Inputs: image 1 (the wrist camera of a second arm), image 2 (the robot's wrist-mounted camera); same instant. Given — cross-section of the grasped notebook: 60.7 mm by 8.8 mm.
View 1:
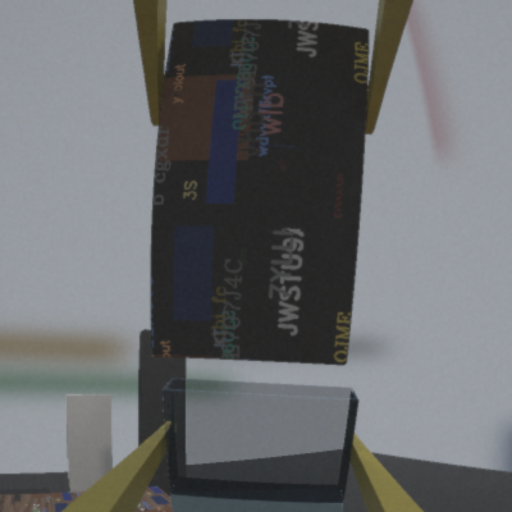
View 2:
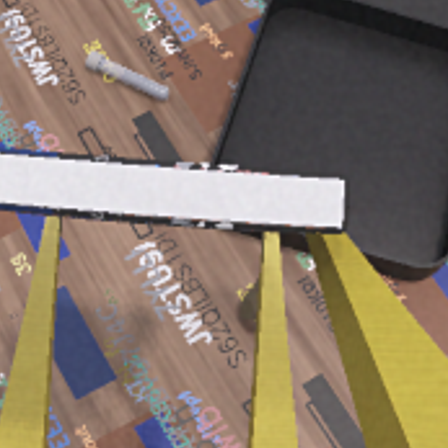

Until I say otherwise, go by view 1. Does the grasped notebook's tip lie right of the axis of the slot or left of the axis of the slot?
Left
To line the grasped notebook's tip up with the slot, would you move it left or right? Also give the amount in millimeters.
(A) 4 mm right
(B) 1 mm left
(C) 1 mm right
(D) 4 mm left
A
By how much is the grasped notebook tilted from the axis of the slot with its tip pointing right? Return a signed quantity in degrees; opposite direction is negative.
0.3
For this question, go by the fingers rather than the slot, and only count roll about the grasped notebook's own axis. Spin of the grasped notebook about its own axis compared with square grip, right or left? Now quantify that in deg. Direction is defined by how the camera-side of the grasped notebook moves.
0.0°
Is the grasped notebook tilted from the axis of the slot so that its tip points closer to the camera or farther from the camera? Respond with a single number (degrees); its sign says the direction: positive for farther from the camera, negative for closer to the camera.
0.0
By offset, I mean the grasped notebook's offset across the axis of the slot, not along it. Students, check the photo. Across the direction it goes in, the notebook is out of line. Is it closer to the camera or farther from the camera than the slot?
Closer
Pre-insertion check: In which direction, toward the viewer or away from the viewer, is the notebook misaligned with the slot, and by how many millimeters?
Toward the viewer, 4 mm
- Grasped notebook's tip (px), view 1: (248, 357)
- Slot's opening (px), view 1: (260, 388)
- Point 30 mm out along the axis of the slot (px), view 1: (265, 297)
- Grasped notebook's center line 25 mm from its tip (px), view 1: (251, 276)
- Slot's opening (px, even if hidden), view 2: (165, 195)
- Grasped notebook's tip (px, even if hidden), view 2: (149, 208)
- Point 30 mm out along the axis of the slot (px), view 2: (165, 190)
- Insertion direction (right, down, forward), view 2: [-0.08, 0.16, 0.98]
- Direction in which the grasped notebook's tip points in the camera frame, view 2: [-0.07, 0.16, 0.98]
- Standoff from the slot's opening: 12 mm
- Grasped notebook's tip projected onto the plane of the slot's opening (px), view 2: (149, 209)
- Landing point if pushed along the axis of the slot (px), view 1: (247, 392)
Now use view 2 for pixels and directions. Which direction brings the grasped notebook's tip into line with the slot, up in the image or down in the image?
Up
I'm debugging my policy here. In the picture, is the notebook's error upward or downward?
Downward
